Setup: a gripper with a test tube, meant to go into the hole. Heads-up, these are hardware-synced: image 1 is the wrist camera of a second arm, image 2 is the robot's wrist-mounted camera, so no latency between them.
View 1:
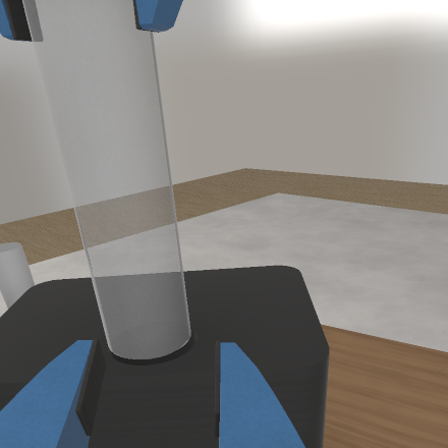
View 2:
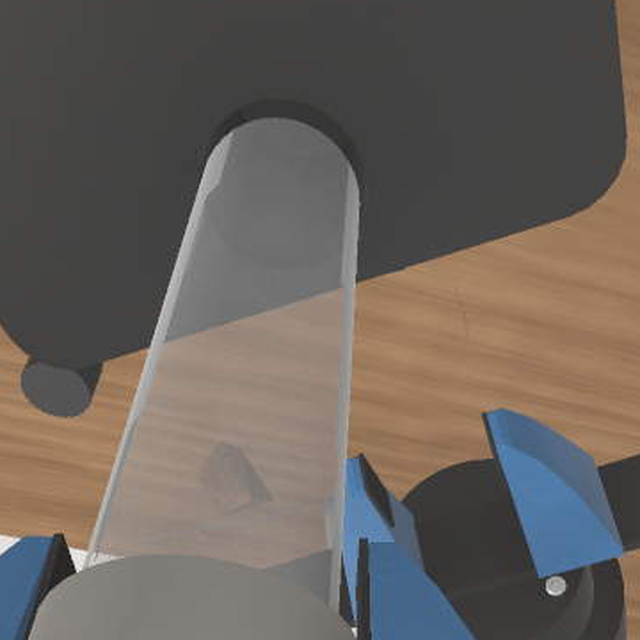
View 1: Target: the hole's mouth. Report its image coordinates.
(152, 341)
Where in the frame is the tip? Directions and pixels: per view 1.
(150, 339)
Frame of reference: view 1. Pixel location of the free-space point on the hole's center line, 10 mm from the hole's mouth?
(148, 315)
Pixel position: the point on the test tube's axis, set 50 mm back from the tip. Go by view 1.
(121, 186)
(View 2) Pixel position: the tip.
(281, 199)
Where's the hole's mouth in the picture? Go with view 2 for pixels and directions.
(283, 191)
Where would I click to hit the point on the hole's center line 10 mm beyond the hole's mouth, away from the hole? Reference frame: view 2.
(278, 219)
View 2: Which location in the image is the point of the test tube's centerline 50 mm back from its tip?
(251, 369)
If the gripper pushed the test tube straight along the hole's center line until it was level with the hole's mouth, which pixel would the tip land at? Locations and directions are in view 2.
(281, 196)
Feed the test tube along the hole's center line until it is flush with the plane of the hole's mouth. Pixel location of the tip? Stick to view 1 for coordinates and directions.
(151, 342)
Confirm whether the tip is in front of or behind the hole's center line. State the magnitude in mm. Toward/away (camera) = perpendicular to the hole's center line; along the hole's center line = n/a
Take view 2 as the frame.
Behind, 1 mm
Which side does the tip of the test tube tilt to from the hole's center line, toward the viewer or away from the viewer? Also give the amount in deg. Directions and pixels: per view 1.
0 degrees
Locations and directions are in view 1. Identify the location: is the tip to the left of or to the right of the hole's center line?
Left
